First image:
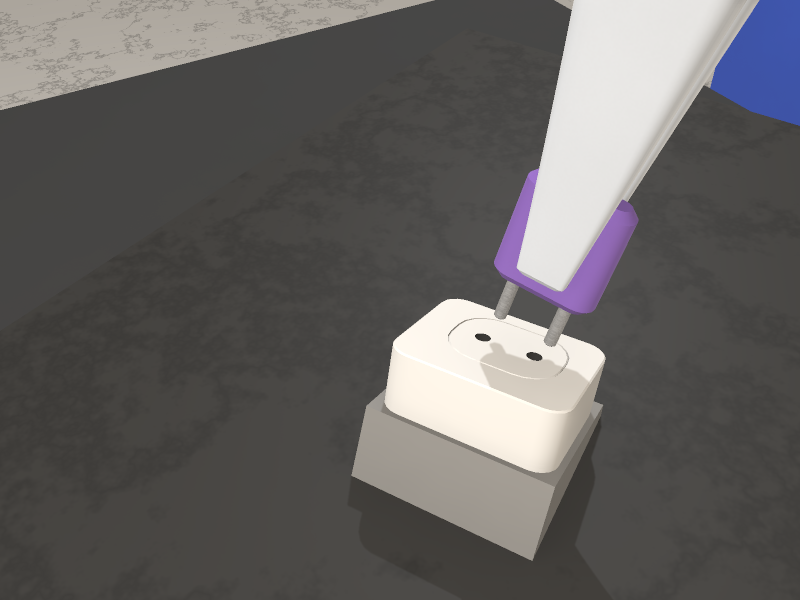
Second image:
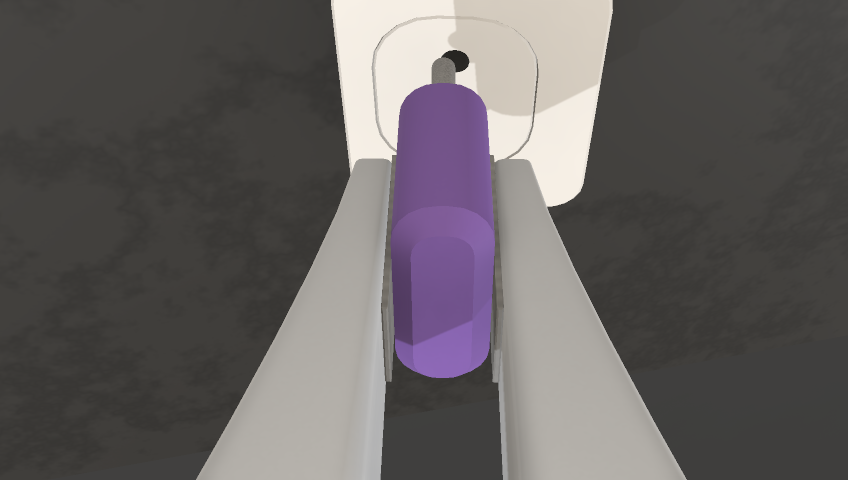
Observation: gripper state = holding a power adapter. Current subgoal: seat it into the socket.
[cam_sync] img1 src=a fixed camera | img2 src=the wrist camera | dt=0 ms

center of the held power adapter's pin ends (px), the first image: (524, 329)
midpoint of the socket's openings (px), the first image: (508, 346)
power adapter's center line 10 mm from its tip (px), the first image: (534, 306)
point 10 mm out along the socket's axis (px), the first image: (514, 321)
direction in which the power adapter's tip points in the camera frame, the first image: [-0.27, 0.80, 0.53]
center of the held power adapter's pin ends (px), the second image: (443, 109)
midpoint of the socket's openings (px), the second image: (454, 98)
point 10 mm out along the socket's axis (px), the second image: (452, 133)
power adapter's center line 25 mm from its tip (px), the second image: (442, 189)
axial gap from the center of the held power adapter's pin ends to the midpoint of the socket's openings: 7.2 mm
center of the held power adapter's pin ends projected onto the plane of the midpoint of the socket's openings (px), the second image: (445, 84)
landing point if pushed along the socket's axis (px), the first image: (519, 348)
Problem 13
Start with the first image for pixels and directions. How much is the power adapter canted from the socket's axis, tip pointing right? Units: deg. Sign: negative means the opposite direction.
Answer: -9
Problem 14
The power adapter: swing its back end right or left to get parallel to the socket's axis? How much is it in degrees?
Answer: 9 deg left
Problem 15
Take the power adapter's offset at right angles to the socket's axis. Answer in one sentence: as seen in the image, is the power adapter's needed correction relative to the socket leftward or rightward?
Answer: Its needed correction is leftward.
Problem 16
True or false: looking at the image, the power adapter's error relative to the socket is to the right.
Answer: True
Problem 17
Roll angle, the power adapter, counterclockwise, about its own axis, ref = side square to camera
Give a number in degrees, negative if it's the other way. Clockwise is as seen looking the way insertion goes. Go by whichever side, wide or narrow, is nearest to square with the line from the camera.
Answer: -9
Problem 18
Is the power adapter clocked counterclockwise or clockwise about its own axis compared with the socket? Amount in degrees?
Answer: 0 deg
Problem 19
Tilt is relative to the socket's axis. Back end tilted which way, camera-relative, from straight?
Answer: Toward the camera.
